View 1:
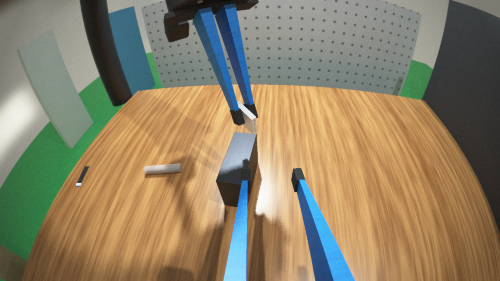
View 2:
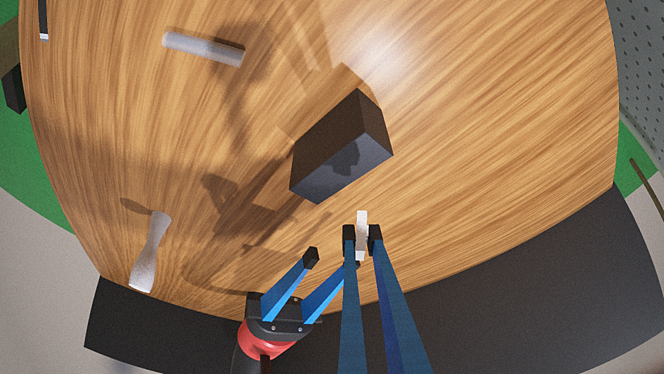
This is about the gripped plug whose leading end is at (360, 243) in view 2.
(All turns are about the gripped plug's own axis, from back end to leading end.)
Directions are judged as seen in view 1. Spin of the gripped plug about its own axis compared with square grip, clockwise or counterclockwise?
Counterclockwise
